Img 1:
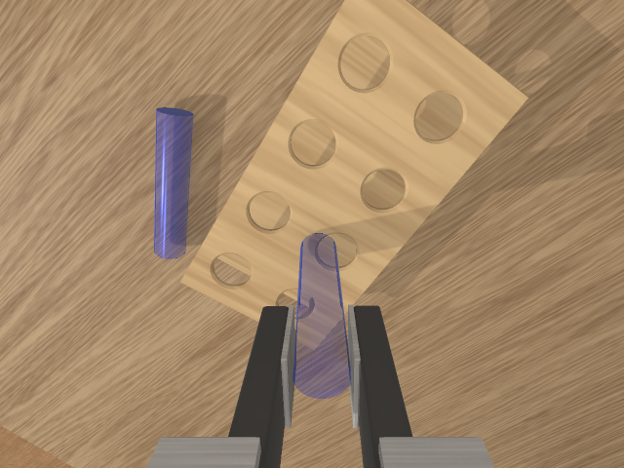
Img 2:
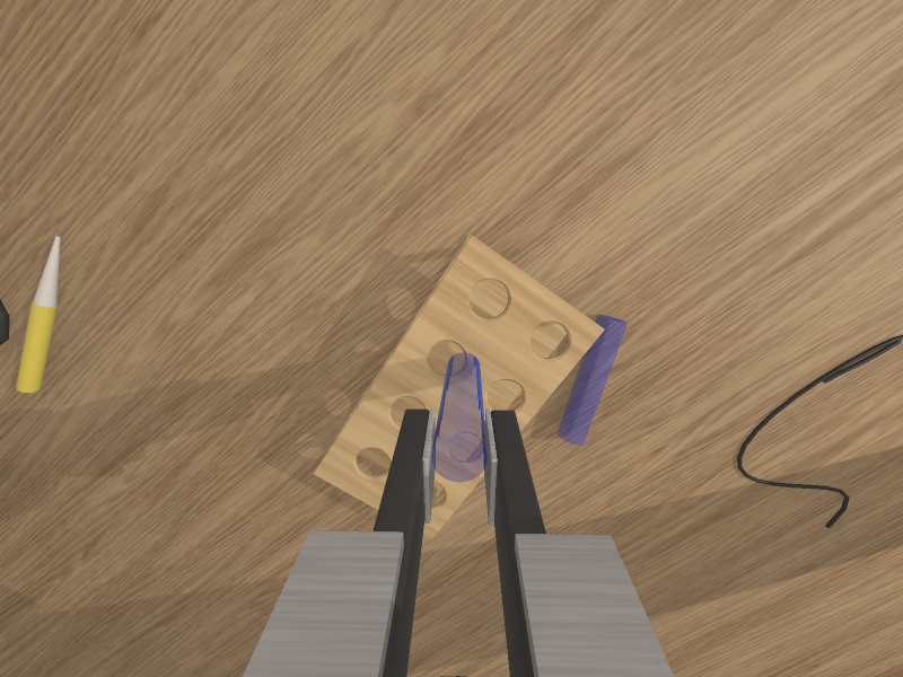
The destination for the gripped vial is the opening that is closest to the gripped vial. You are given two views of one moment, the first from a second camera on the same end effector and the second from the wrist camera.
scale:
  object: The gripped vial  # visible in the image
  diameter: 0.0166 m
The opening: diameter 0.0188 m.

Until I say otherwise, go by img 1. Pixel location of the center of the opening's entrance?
(336, 252)

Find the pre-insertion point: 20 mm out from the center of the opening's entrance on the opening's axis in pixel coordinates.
(338, 275)

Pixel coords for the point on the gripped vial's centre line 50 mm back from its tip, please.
(320, 316)

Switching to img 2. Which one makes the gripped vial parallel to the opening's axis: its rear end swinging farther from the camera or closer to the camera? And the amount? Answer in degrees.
0°

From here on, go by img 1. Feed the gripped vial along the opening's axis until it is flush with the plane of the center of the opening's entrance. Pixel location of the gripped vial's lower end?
(318, 246)

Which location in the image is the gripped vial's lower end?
(318, 248)

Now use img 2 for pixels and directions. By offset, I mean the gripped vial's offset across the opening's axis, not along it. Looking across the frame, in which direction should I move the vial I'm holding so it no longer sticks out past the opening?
To the left.

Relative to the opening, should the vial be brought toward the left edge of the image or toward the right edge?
It should be brought toward the left edge.

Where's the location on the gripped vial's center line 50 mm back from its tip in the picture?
(461, 414)

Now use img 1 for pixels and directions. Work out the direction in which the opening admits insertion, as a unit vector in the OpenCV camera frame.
[0.02, -0.43, 0.90]

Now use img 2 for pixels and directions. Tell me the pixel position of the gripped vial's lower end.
(463, 367)

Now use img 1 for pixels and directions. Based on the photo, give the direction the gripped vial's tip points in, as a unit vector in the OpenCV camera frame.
[-0.01, -0.44, 0.90]

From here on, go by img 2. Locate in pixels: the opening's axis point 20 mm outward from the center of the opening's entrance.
(444, 374)

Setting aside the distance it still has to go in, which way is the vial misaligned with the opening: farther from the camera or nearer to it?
Farther

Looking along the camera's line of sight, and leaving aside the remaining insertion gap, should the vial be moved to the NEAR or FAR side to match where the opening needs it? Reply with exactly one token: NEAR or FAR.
NEAR

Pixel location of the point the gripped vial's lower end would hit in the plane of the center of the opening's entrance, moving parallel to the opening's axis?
(463, 366)

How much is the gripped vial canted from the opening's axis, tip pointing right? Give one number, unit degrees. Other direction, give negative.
2

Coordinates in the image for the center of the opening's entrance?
(446, 359)

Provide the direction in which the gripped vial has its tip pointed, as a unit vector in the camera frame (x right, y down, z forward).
[0.04, -0.27, 0.96]

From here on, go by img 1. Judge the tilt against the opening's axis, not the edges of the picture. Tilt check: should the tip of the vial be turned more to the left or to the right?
right

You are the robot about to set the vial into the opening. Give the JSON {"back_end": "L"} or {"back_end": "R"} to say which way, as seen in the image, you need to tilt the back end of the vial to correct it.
{"back_end": "L"}

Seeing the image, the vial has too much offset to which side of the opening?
The left

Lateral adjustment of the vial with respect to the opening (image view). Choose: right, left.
Right
